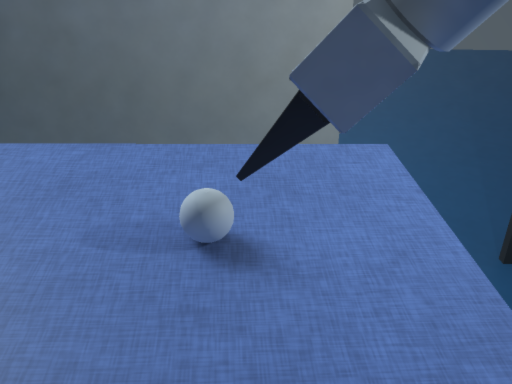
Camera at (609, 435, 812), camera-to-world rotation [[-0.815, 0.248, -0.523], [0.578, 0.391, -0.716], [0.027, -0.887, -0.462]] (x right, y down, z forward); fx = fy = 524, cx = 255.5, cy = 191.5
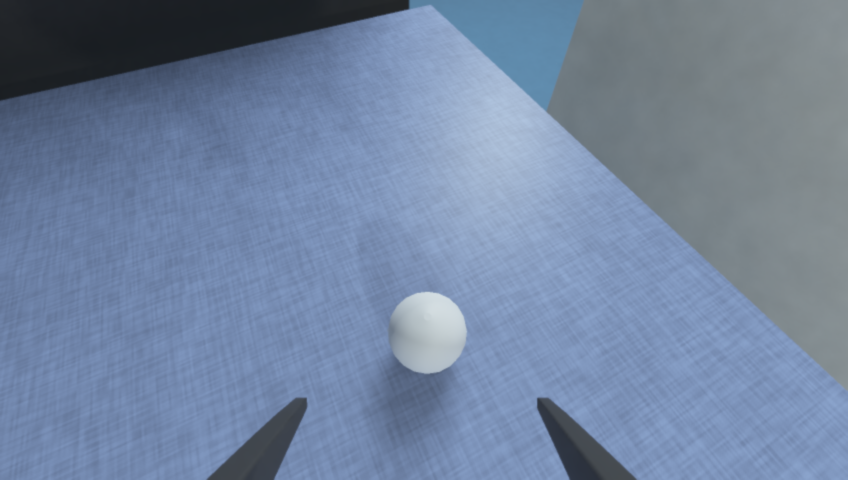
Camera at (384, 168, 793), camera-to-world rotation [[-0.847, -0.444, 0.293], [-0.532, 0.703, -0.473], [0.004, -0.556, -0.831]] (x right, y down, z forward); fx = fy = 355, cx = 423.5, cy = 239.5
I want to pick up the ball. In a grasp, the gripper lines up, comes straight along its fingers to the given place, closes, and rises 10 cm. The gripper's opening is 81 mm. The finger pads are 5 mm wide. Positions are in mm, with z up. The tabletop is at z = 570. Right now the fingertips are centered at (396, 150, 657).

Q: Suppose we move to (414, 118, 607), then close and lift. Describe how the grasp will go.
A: It slips out as the fingers close.

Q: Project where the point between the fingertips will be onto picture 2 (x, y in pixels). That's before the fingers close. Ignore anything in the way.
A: (424, 342)

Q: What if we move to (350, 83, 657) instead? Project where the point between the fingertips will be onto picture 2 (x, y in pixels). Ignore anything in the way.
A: (604, 316)

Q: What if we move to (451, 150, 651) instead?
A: (309, 327)

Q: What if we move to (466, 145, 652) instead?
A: (289, 299)

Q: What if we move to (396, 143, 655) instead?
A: (431, 387)

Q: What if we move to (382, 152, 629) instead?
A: (447, 440)

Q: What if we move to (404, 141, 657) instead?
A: (415, 366)
